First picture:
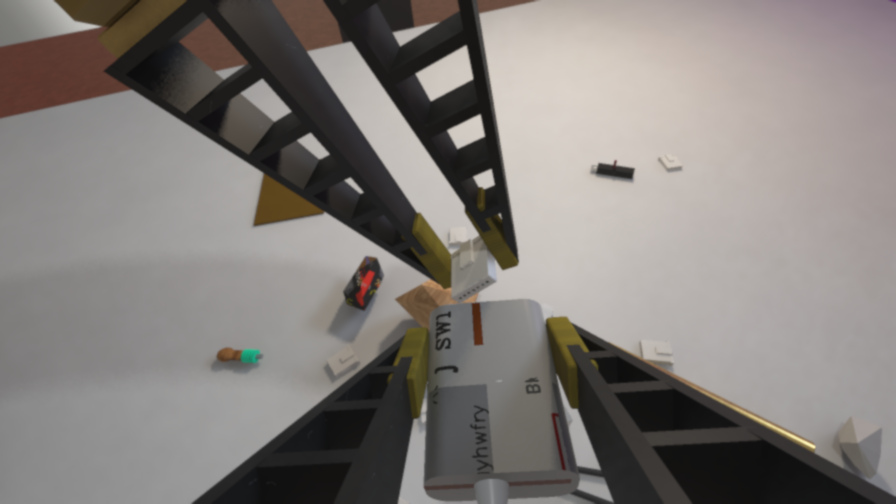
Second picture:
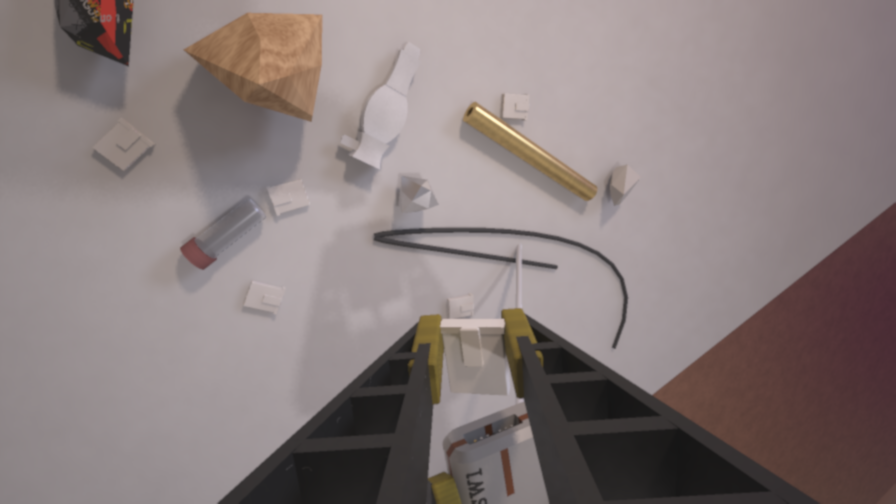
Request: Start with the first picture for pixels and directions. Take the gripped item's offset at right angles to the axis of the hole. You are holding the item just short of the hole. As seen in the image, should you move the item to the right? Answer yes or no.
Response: Yes
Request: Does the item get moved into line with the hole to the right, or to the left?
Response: right
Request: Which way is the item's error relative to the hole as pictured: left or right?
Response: Left
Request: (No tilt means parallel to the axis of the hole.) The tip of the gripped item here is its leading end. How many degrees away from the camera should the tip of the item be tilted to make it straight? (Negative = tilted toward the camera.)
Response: -2°
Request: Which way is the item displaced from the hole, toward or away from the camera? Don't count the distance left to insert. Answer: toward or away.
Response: away
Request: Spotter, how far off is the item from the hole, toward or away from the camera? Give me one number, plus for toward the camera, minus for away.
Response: -2 mm
